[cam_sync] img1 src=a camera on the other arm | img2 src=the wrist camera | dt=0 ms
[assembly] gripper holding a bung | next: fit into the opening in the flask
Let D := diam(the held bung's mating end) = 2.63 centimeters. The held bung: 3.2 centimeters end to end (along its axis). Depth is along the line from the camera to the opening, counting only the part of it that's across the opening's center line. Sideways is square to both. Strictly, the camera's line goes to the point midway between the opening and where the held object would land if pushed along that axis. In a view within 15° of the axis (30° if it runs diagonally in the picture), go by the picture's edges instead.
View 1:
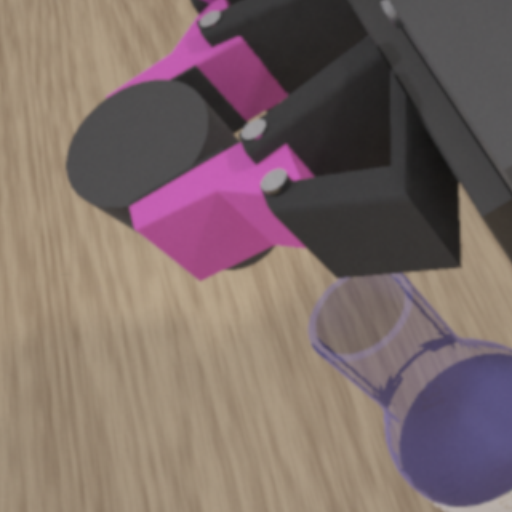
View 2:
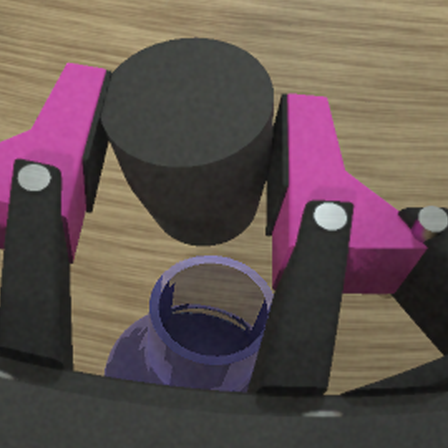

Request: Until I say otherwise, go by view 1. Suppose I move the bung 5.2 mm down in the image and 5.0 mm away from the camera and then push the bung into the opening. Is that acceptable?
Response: No. That move goes the wrong way. Swing the bung's rear end 2 deg up in the image and 11 deg away from the camera, pivoting on its leading end. Shift the bung 5.2 mm up in the image and 5.0 mm away from the camera. Then push it straight in.
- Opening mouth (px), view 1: (359,311)
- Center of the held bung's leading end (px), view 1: (241,228)
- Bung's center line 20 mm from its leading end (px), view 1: (180,177)
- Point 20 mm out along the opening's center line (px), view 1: (316,269)
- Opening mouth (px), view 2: (213,308)
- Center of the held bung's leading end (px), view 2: (205,201)
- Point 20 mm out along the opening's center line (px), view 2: (222,275)
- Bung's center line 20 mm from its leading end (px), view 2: (193,140)
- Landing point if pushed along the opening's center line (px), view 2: (189,293)
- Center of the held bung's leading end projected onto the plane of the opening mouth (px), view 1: (354,334)
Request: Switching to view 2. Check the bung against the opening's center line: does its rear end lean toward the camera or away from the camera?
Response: Toward
